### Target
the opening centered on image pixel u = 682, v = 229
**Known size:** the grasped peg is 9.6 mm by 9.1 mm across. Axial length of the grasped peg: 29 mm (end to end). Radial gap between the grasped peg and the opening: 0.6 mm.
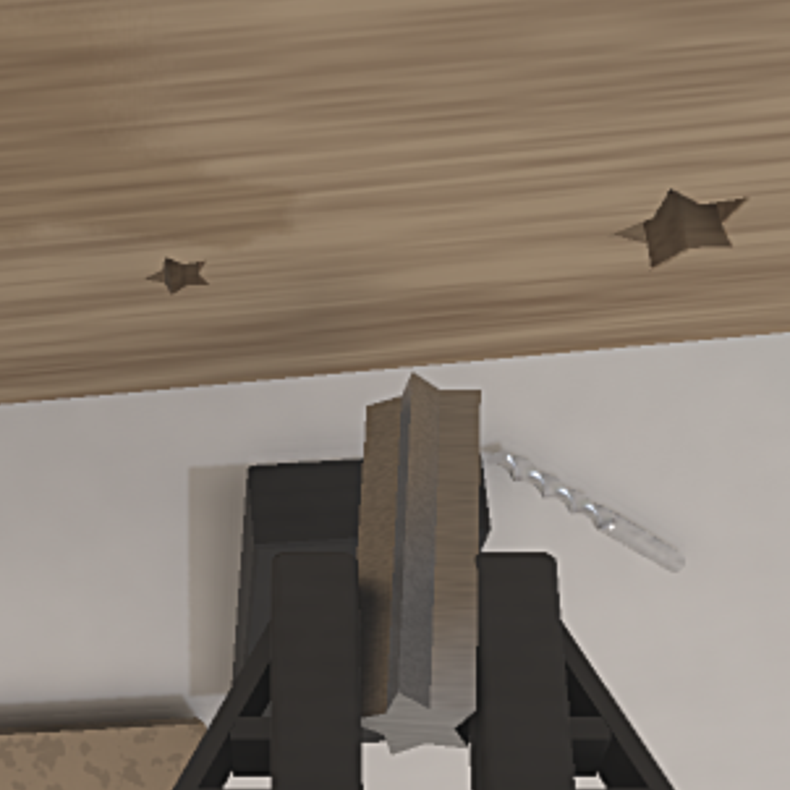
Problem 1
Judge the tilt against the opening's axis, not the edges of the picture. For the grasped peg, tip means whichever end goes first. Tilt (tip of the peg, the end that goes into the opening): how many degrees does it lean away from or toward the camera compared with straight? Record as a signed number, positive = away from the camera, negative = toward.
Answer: 9.8°
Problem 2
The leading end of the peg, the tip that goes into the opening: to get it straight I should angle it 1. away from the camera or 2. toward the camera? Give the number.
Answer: 2
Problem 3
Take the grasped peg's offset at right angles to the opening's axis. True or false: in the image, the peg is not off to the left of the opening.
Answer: False
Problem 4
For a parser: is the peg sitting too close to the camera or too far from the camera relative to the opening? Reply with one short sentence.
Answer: It is too close to the camera.
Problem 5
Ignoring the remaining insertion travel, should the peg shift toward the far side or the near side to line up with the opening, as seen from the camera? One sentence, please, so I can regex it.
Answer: It should shift toward the far side.
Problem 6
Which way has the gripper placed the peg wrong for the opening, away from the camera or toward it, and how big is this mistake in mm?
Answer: Toward the camera, 8.3 mm.
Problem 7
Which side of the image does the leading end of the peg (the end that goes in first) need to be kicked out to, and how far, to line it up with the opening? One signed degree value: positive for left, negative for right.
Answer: 6.9°
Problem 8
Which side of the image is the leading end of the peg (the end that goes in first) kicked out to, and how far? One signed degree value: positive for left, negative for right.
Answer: -6.9°
